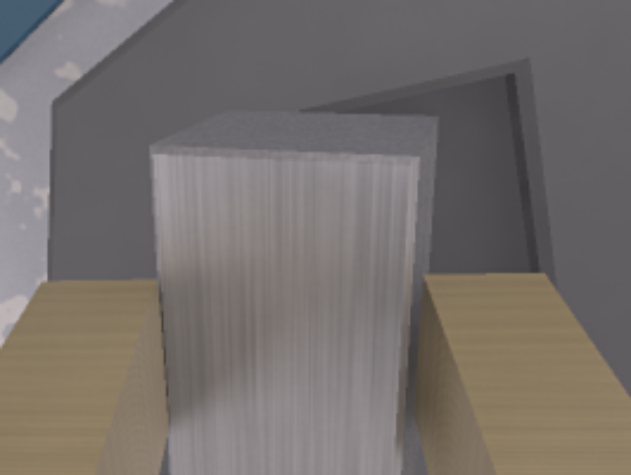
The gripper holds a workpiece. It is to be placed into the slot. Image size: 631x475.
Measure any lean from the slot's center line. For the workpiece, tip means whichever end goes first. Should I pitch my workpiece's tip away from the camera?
No.
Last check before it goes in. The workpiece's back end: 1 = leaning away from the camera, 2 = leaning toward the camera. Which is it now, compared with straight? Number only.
2
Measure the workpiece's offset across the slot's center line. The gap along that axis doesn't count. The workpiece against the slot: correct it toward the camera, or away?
away
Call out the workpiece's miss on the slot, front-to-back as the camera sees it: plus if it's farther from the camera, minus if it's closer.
-1.9 mm
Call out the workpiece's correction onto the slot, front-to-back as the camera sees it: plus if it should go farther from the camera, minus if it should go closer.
+1.9 mm
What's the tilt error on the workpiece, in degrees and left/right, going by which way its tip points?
8.1° right
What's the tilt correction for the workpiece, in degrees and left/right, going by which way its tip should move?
8.1° left
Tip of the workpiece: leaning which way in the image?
Right
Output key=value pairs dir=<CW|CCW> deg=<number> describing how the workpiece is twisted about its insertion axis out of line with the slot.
dir=CW deg=12.7
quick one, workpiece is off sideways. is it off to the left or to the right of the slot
to the left
